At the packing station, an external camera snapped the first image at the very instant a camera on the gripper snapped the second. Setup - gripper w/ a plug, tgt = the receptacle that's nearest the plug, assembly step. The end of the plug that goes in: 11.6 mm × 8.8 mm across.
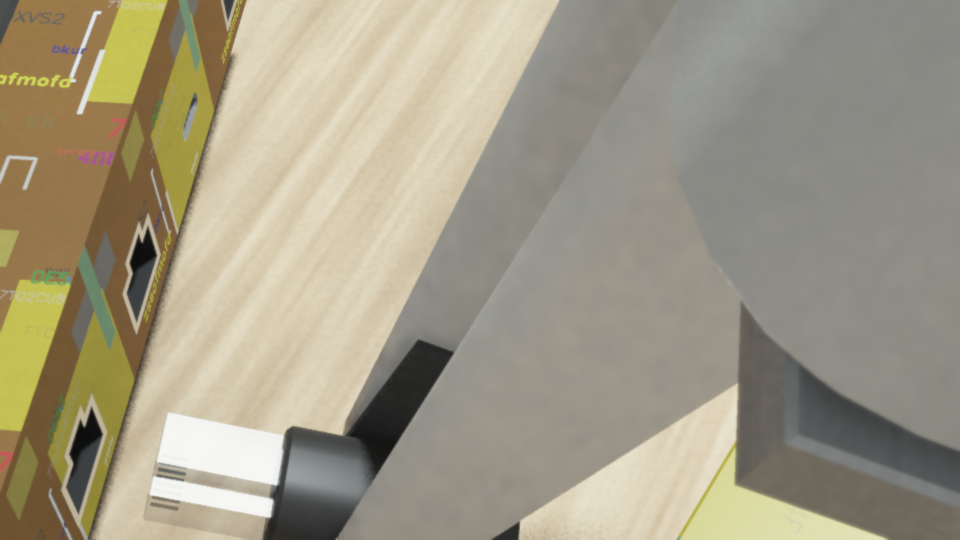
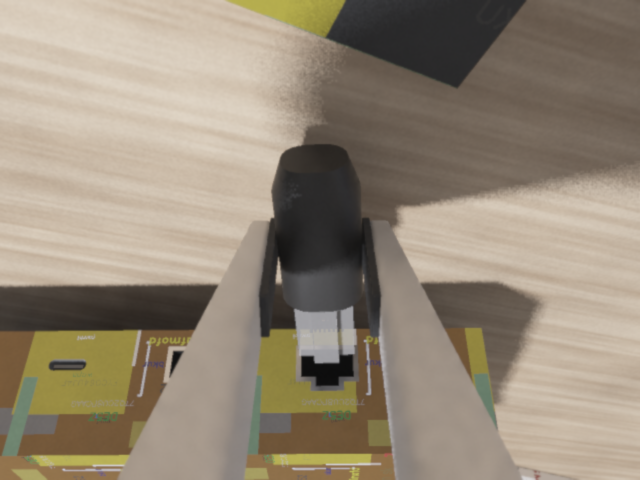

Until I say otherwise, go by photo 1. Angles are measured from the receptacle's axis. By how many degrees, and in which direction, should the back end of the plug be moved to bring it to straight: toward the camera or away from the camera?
16°, toward the camera
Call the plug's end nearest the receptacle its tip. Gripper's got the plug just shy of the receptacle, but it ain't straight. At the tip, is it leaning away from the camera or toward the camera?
Toward
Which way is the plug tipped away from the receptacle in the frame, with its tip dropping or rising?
rising
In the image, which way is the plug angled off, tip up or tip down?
Tip up
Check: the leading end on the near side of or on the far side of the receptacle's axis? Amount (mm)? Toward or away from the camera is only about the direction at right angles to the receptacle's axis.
0 mm
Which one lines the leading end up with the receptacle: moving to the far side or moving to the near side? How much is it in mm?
0 mm
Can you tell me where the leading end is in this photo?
(154, 465)
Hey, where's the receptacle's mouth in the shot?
(84, 460)
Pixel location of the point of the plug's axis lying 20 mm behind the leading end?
(313, 496)
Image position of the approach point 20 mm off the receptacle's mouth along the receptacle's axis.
(243, 473)
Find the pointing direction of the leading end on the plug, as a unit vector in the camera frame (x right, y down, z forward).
[-0.96, -0.21, -0.17]
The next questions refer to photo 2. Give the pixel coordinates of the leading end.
(327, 344)
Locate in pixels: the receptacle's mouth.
(327, 363)
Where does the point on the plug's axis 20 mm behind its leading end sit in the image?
(321, 271)
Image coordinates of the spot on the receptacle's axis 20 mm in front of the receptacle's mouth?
(326, 317)
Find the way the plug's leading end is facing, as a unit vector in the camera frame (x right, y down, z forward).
[0.06, 0.81, 0.59]
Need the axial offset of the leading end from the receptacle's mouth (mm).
9
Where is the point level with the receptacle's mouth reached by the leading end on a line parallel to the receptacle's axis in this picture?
(327, 363)
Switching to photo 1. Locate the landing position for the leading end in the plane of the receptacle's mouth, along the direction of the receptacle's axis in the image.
(84, 460)
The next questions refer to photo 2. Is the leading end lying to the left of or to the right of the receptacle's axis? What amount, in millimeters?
0 mm
